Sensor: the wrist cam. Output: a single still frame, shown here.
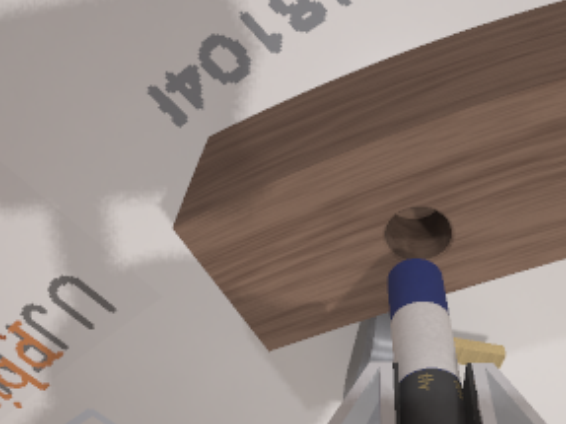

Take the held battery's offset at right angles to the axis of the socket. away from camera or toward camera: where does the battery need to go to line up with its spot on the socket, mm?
toward camera, 5.4 mm
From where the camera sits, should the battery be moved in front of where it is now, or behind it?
in front
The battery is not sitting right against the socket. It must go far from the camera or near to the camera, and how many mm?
Near to the camera, by 5.4 mm.
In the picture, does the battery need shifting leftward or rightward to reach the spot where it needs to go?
It needs shifting rightward.
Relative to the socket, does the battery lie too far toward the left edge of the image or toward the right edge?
It lies too far toward the left edge.
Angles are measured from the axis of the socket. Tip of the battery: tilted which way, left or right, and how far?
1.8° to the left
